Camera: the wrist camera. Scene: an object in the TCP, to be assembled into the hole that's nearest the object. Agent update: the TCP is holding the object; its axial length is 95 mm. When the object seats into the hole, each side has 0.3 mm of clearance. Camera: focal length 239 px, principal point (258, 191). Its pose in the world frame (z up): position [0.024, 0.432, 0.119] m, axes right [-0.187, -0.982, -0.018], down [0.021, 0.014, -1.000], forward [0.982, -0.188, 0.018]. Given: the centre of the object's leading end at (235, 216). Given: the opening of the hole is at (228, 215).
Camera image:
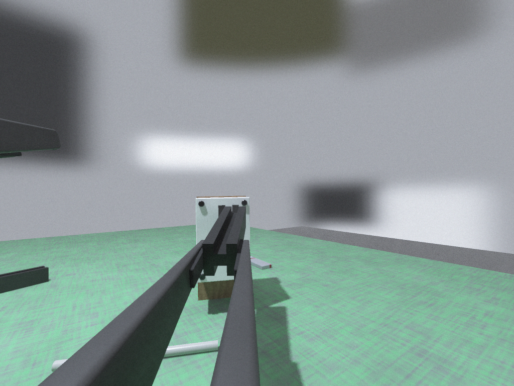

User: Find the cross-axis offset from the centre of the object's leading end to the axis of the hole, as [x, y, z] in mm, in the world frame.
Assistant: [0.0, 6.0, 0.6]
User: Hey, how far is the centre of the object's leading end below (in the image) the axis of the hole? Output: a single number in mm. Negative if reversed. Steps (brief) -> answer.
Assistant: Leading end at (235, 216), hole at (228, 215)
Gap along the axis ≈ 8.9 mm
Pushed straight in, it lands at (234, 215)
Its miss has a component of 0.4 px toward the bottom of the picture
Scale that way ≈ 0.99 px/mm
Offset = 0.4 / 0.99 = 0.4 mm
So: +0.4
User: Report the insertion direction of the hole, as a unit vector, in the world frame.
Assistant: [1.00, 0.00, 0.00]
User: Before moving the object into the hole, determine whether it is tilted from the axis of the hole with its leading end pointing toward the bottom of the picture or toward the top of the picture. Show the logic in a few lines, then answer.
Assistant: Leading end at (235, 216)
50 mm back along its center line: (229, 233)
If it were straight, that would be at (241, 221)
The difference has a component of 12.3 px toward the bottom of the picture
At about 1.3 px/mm, that's 12.3 / 1.3 = 9.5 mm
Its rear end leans asin(9.5 / 50) = 11° that way, so its leading end points toward the top of the picture
So: up
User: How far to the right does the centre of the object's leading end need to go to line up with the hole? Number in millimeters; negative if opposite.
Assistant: -6.0
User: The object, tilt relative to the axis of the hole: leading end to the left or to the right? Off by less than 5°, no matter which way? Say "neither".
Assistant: right
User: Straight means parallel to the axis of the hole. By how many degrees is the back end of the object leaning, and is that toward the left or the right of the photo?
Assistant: 11°, toward the left.
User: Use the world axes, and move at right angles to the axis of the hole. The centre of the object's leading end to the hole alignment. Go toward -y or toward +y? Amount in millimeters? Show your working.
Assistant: Move to the right ≈ -6.0 mm, along [0.00, -1.00, -0.02]
Move toward the bottom of the picture ≈ -0.4 mm, along [0.00, 0.02, -1.00]
y: -6.0 × -1.0 + -0.4 × 0.02 = 6.0 mm
So: +y, 6.0 mm
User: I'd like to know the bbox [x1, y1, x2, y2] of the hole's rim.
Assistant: [218, 204, 239, 226]
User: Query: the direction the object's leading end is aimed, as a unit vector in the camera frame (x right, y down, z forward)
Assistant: [0.00, -0.17, 0.99]
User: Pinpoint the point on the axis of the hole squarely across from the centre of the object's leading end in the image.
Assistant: (229, 216)
